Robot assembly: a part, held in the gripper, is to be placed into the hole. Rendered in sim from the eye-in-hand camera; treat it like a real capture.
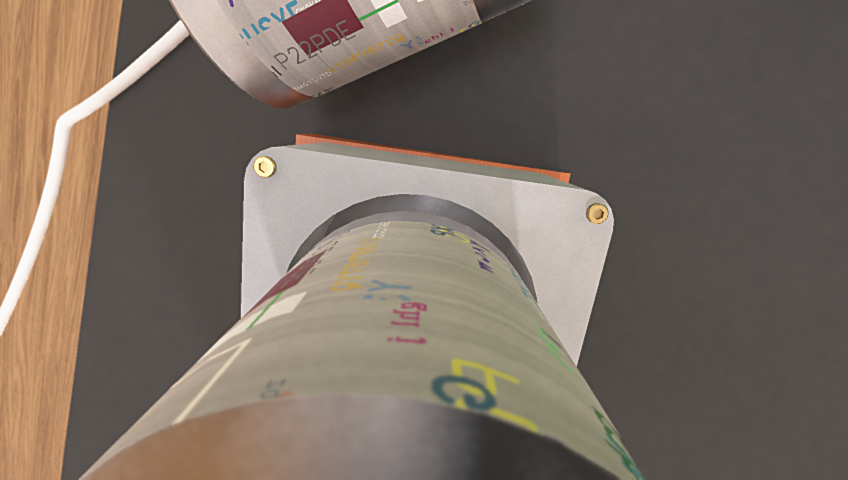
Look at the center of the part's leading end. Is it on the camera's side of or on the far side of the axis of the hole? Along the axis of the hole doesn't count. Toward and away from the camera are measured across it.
camera's side
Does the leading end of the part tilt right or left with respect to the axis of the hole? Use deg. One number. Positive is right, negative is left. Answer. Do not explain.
0
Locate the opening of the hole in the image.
(408, 322)
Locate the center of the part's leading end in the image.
(406, 330)
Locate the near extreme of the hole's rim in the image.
(422, 195)
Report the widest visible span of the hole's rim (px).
258 px
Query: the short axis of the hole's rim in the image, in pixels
235 px
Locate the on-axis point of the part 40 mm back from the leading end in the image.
(393, 444)
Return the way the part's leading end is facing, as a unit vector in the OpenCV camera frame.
[0.01, -0.26, 0.97]
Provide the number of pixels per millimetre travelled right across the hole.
3.6
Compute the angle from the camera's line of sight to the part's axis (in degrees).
28 degrees
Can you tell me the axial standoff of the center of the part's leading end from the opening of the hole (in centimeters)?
0.79 cm
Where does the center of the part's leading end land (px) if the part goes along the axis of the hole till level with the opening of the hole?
(408, 317)
